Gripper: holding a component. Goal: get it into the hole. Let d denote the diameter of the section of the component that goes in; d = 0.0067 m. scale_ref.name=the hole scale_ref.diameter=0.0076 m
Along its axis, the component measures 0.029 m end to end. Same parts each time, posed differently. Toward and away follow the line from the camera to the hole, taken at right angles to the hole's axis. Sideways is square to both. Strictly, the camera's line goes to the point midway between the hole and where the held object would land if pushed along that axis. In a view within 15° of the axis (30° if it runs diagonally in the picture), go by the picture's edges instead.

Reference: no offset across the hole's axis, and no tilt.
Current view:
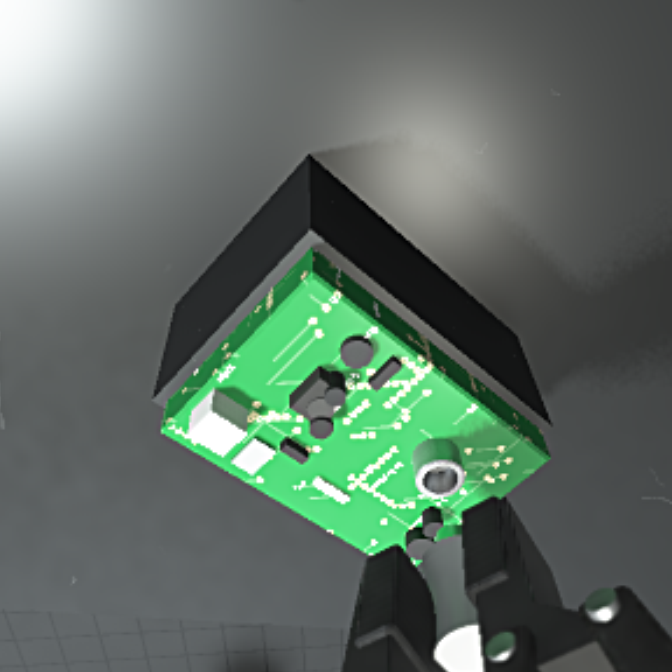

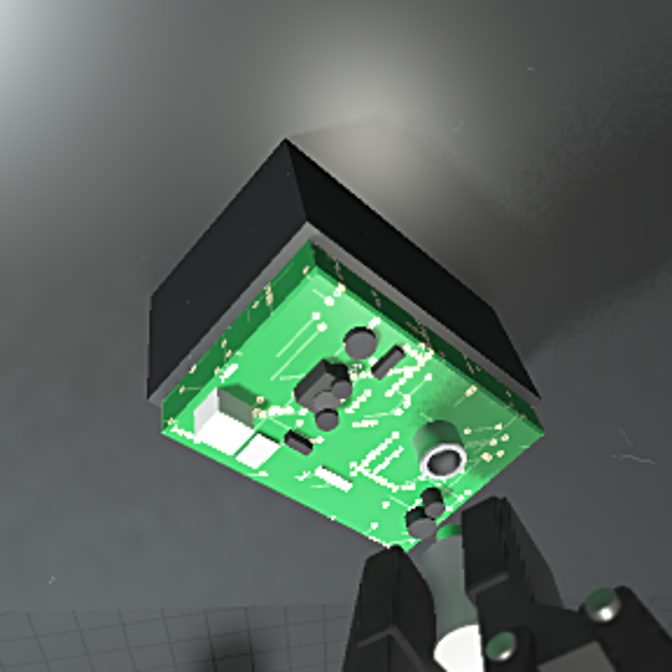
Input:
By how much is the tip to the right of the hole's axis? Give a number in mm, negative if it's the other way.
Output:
-3.6
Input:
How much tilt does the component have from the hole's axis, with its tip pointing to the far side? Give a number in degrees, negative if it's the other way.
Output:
4.7
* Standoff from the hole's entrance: 21.7 mm

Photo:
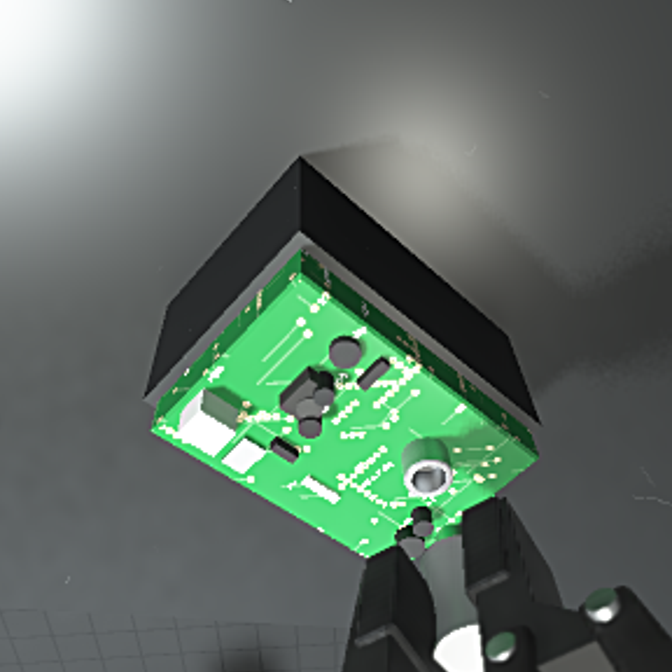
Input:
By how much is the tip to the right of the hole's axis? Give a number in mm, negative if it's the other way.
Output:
2.4
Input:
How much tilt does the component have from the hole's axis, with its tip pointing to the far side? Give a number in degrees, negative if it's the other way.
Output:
-0.1
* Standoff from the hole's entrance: 18.7 mm

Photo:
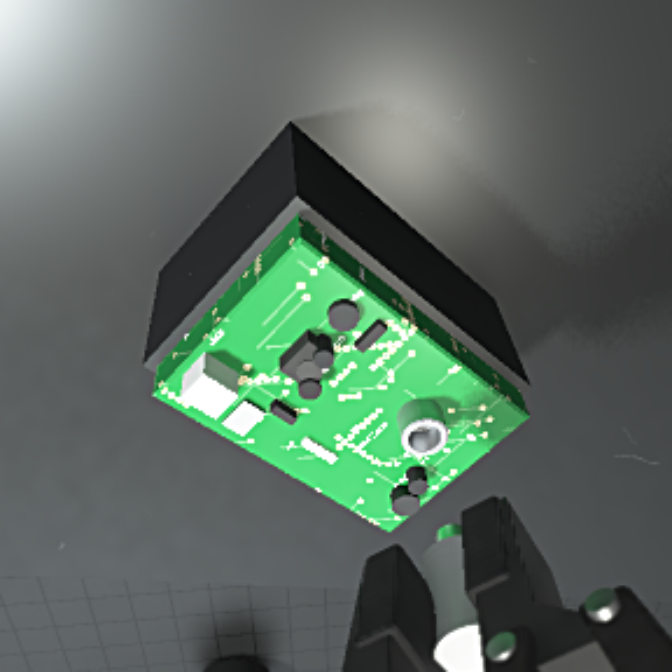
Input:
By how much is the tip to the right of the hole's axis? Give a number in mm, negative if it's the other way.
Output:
0.7
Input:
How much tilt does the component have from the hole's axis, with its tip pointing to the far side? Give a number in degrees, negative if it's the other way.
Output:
2.6
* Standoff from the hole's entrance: 29.1 mm

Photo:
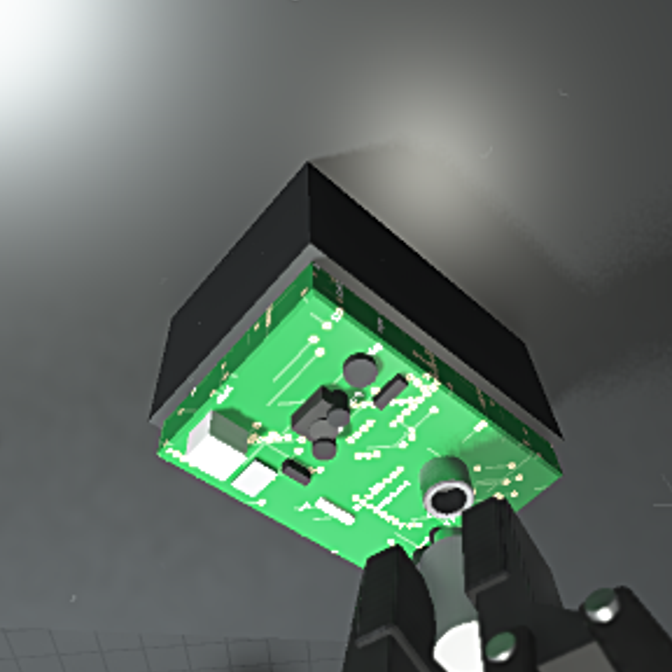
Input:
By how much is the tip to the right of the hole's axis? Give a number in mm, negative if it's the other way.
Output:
-1.4
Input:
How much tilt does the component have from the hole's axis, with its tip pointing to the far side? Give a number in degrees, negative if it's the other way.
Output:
2.5
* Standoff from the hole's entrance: 9.0 mm

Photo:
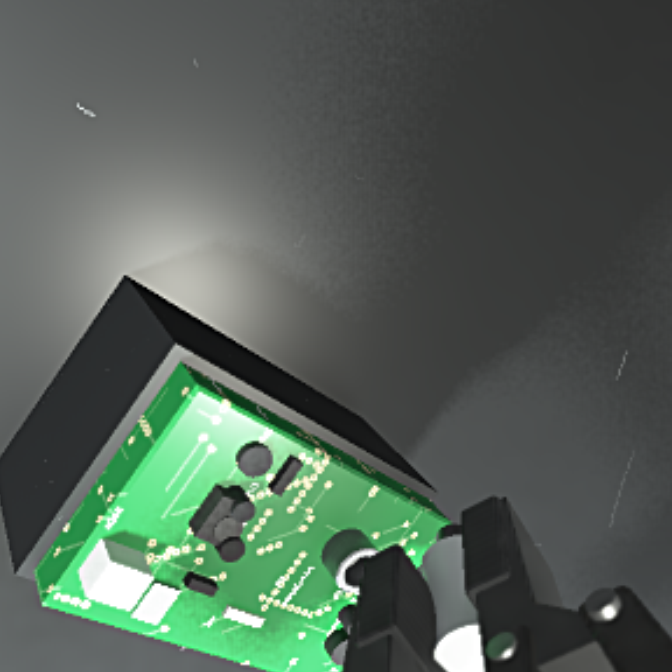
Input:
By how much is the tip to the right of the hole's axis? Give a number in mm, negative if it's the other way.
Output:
18.8
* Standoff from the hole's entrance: 9.4 mm

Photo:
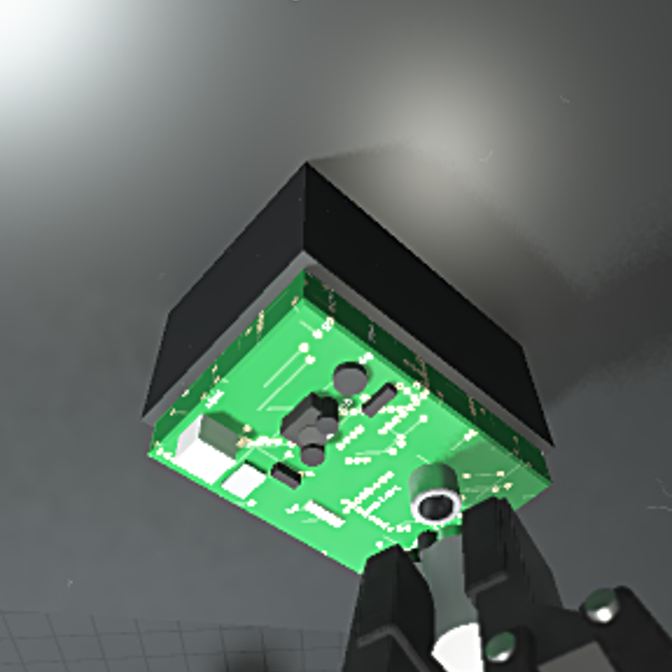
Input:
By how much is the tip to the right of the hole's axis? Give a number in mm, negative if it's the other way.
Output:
2.5
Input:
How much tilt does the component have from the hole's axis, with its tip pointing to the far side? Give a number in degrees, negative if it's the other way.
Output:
2.8
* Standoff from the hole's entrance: 9.2 mm

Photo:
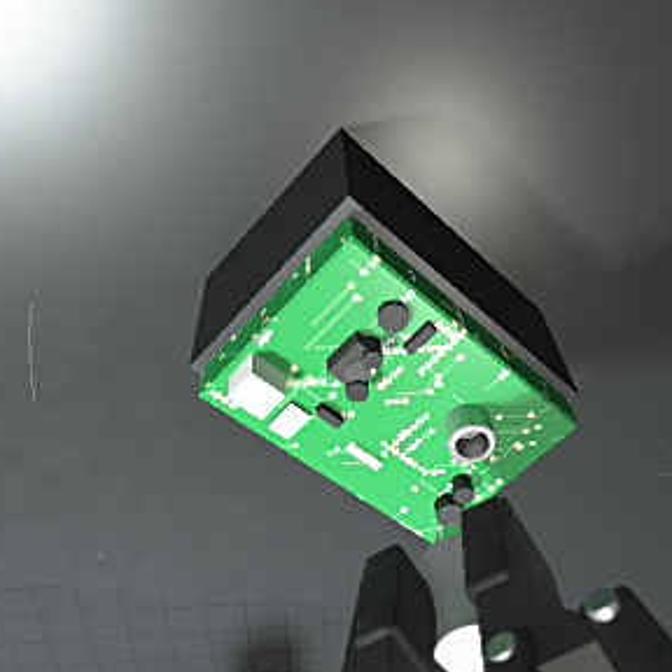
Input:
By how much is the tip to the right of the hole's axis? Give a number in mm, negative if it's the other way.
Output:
-8.6
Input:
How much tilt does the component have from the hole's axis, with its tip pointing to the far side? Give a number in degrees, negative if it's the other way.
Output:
0.0
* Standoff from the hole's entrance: 23.8 mm
